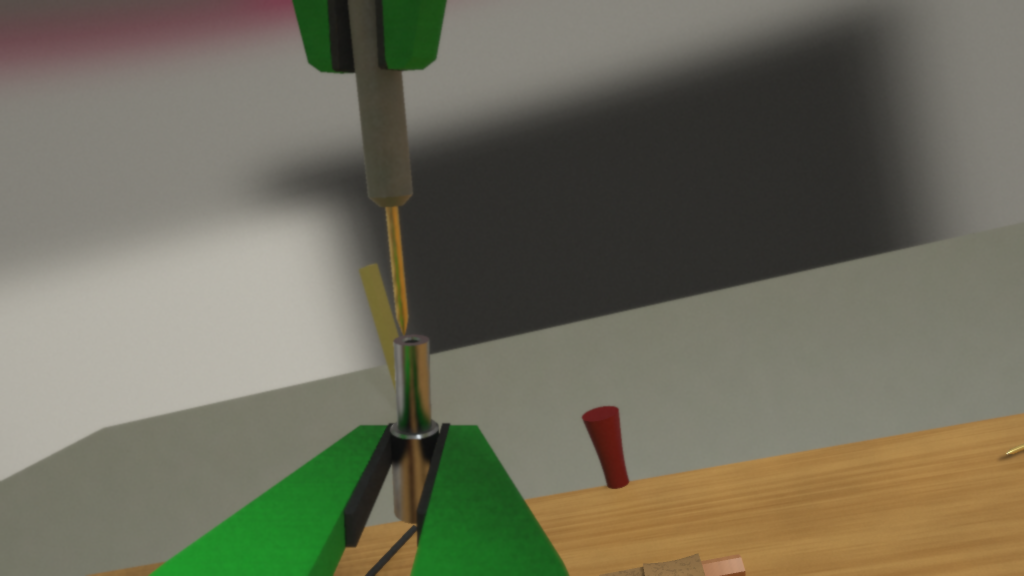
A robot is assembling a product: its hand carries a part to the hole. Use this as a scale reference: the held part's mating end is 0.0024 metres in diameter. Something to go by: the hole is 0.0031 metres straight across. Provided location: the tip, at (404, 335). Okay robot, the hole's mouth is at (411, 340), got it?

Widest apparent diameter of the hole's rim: 15 px
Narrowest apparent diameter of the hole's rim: 5 px
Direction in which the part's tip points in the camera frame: [0.06, 0.98, 0.21]
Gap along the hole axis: 2.1 mm
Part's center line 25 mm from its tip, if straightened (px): (399, 210)
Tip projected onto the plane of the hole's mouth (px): (404, 345)
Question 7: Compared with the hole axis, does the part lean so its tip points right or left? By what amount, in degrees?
3° right
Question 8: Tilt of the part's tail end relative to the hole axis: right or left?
Left
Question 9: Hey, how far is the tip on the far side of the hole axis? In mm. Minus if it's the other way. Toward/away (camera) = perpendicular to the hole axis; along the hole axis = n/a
-3.0
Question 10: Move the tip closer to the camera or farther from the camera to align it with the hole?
Farther
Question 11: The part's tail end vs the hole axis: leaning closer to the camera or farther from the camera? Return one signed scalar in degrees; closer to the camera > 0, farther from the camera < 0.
-2
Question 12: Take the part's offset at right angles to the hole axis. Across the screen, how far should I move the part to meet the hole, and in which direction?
1.4 mm to the right
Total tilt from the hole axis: 4°
